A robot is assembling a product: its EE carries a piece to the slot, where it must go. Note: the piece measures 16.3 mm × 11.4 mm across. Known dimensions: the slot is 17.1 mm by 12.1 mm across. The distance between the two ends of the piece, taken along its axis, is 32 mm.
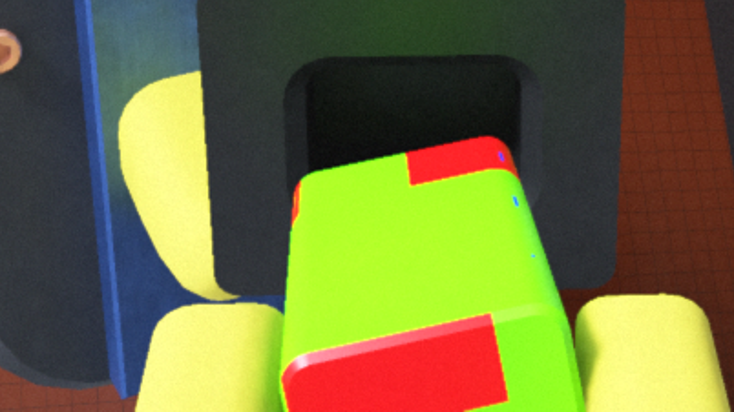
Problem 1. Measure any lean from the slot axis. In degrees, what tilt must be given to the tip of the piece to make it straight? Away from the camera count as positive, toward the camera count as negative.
-11°
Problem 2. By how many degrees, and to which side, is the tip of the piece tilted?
3° to the left
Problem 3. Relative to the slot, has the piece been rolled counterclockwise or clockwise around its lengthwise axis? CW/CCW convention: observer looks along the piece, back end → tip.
Counterclockwise
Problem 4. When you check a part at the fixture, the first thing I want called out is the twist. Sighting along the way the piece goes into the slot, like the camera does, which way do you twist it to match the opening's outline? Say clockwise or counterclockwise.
clockwise
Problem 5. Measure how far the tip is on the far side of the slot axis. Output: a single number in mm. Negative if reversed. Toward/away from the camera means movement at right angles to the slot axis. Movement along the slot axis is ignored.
2.5
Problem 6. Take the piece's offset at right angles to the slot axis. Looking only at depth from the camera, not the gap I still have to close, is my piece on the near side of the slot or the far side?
It's on the far side.
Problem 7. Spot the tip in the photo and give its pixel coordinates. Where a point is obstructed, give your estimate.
(413, 224)
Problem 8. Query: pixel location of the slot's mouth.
(414, 143)
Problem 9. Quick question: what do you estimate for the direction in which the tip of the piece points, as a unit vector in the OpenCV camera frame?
[-0.11, -0.16, 0.98]
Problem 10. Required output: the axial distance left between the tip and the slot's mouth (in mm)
7.9
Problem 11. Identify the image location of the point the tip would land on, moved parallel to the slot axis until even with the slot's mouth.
(413, 170)
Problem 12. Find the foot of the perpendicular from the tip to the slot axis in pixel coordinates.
(413, 195)
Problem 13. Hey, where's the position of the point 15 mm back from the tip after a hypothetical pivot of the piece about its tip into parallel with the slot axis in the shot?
(411, 345)
